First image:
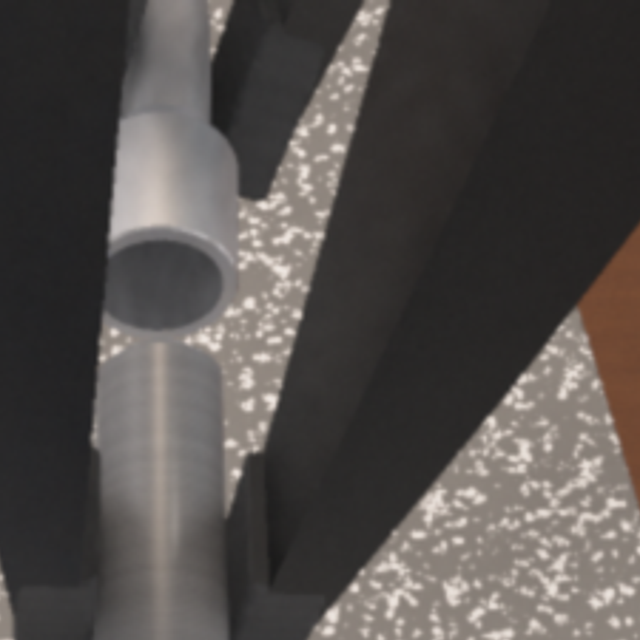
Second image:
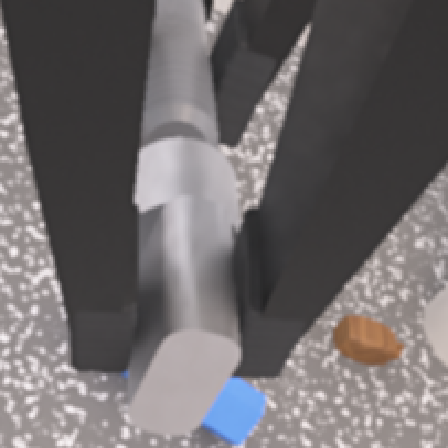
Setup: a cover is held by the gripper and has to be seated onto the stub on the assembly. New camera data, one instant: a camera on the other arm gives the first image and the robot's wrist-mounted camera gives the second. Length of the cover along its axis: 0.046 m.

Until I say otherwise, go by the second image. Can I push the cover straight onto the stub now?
Yes. It's lined up and straight, so push it straight on.
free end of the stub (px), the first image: [159, 368]
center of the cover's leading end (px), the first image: [158, 287]
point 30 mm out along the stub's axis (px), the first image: [158, 164]
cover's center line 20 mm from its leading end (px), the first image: [159, 159]
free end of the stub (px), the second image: [175, 151]
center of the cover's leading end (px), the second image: [178, 189]
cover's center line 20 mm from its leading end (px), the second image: [179, 266]
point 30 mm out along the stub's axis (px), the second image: [182, 257]
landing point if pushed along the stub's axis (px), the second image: [175, 151]
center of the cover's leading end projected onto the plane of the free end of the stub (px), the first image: [159, 368]
